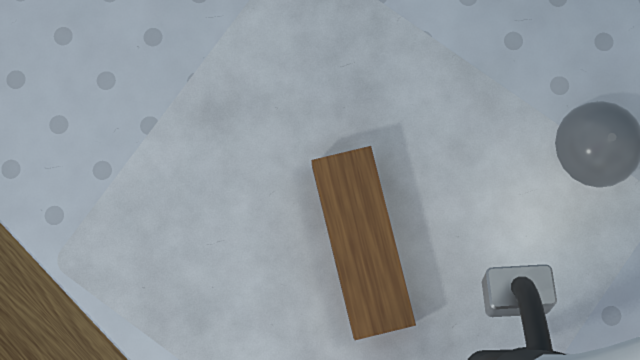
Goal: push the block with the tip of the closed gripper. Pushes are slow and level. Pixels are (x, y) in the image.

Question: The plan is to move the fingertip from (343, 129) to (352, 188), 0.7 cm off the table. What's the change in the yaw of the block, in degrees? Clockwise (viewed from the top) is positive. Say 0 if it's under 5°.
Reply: 0
